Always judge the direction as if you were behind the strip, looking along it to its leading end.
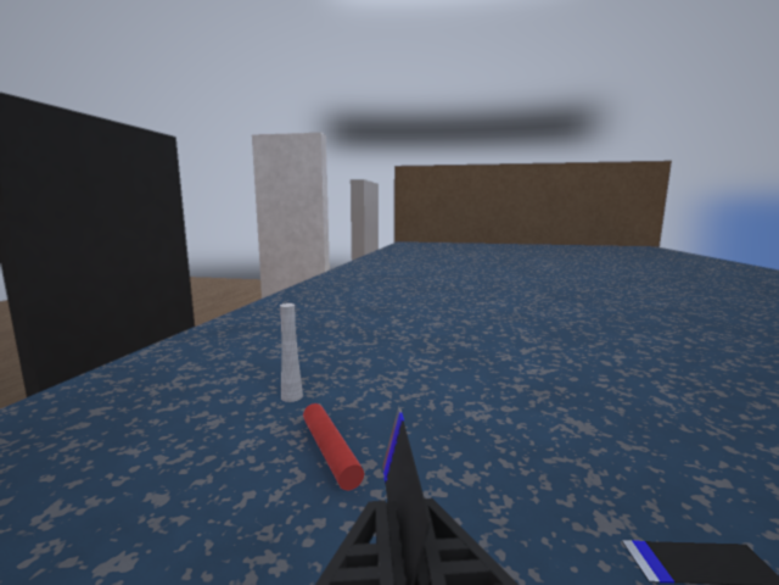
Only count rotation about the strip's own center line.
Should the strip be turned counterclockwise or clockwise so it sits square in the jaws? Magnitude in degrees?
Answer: counterclockwise, 15 degrees
